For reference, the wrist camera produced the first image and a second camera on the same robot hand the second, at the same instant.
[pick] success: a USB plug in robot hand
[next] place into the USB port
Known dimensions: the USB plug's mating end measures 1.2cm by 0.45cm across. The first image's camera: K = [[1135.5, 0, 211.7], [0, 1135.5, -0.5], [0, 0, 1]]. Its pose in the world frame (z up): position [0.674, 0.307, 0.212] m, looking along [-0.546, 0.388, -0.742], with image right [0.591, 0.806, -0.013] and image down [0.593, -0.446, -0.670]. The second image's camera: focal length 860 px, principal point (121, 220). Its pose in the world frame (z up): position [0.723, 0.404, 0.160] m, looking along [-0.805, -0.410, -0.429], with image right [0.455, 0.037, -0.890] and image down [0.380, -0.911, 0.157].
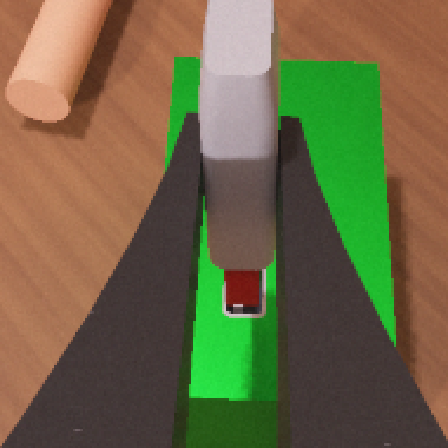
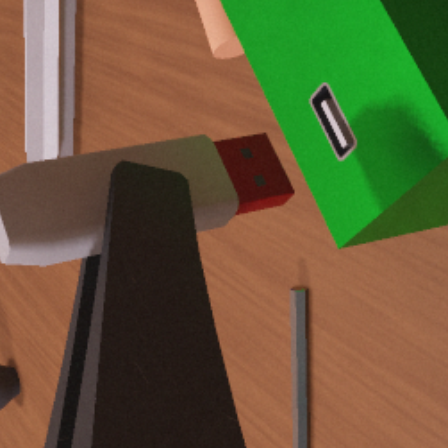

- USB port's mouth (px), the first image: (245, 274)
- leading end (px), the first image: (243, 264)
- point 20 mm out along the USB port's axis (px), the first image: (246, 203)
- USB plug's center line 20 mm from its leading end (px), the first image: (242, 186)
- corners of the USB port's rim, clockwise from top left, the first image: (229, 236), (263, 237), (261, 314), (226, 313)
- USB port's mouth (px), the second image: (332, 121)
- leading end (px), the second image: (275, 168)
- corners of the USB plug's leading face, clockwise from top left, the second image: (266, 131), (296, 192), (283, 205), (255, 146)
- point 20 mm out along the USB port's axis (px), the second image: (240, 134)
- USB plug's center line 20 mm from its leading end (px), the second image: (173, 188)
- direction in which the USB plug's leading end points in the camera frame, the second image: [0.89, -0.18, 0.42]
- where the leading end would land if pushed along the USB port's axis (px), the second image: (349, 156)
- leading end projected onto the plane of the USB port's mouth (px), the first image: (242, 320)

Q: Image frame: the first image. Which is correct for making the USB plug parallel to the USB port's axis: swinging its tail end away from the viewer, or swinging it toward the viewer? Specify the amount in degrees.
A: 1° away

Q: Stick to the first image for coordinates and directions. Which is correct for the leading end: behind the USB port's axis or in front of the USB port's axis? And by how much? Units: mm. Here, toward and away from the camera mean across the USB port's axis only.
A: 7 mm in front

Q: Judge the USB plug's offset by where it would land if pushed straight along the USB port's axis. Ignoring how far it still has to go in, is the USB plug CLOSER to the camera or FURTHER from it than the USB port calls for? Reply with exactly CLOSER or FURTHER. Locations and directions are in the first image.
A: CLOSER

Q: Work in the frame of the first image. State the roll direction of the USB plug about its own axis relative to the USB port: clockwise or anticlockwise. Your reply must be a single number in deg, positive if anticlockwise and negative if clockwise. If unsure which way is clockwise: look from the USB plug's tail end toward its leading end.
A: 0

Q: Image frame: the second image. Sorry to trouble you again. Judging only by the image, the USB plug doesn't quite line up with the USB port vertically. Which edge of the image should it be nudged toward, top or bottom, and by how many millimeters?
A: Top, 7 mm

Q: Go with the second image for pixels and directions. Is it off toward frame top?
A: No
